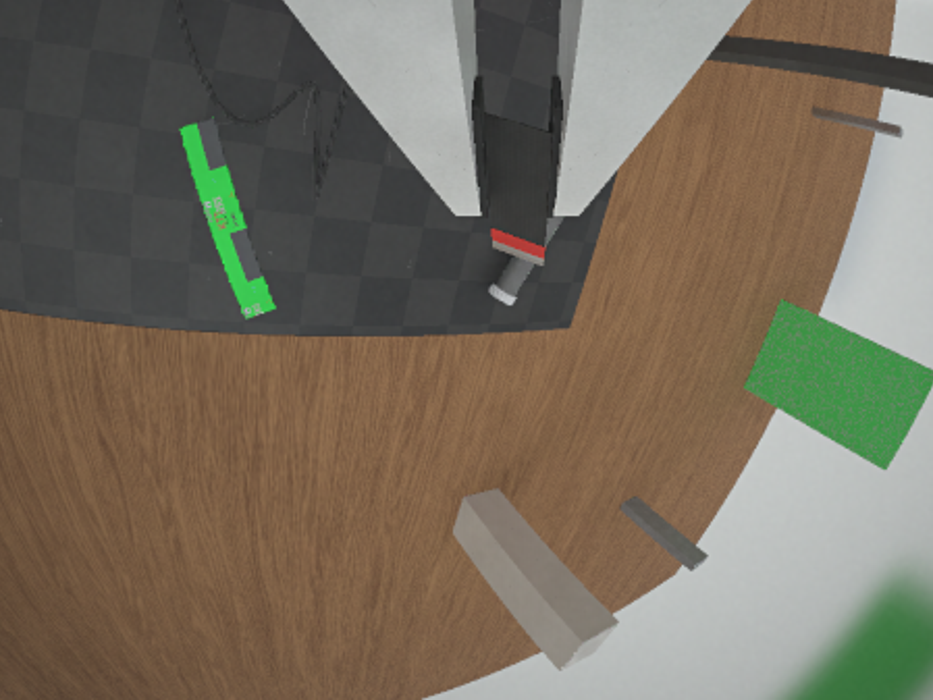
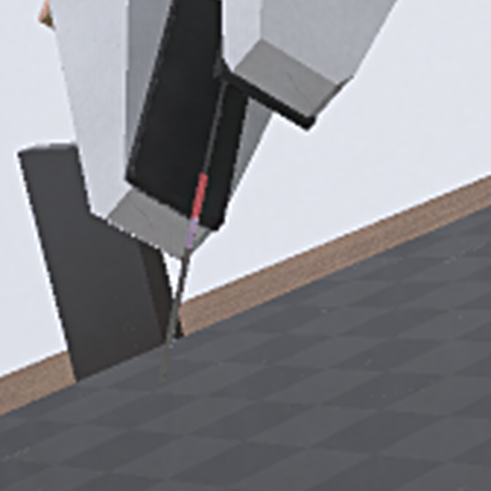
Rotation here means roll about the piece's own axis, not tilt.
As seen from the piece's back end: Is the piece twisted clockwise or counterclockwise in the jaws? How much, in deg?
clockwise, 24 degrees
